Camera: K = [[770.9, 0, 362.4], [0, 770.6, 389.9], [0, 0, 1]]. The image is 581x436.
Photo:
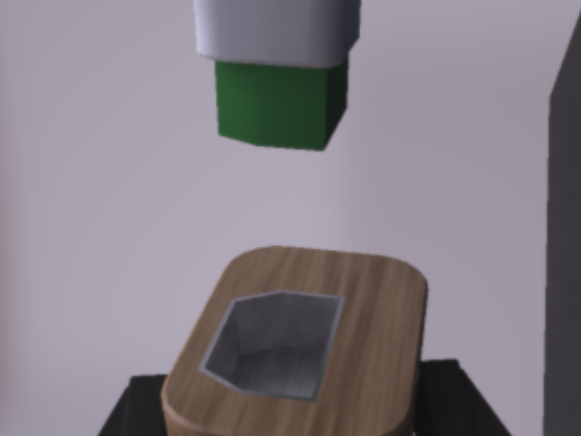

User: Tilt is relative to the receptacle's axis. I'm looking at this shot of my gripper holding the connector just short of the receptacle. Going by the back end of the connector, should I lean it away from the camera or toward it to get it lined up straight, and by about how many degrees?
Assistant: Toward the camera, 7°
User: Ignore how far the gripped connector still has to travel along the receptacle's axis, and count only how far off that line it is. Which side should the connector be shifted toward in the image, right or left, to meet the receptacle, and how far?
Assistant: Left, 3 mm
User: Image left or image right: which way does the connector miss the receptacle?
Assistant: Image right
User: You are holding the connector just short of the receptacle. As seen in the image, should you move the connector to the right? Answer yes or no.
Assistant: No
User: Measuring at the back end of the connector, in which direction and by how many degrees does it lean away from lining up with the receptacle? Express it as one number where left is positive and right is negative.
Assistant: -2°
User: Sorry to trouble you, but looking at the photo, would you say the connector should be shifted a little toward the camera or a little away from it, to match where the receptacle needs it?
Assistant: toward
